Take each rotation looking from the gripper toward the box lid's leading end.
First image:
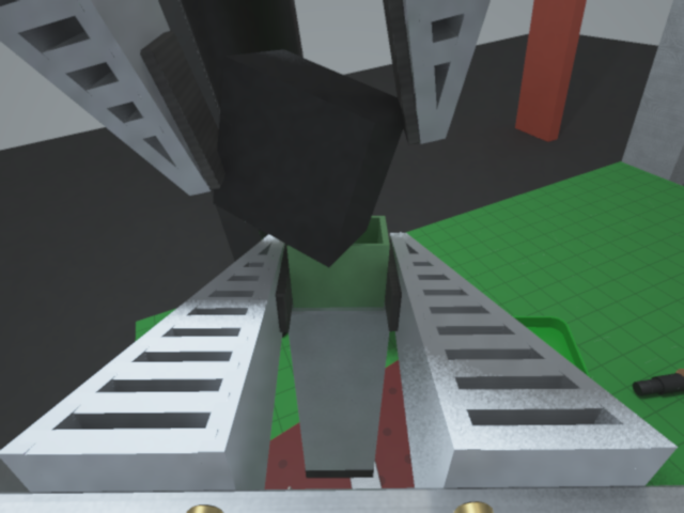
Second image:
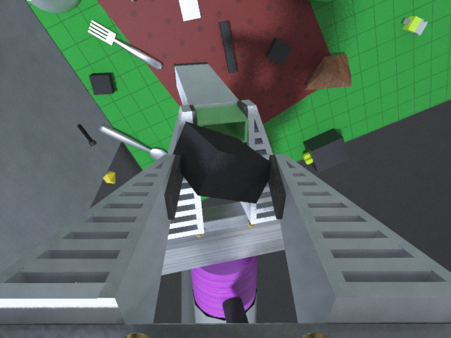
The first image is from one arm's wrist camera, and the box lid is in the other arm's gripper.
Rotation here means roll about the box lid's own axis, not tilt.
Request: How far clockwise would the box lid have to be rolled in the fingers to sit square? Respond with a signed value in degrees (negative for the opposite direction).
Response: -28
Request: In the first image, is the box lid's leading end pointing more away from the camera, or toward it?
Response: away
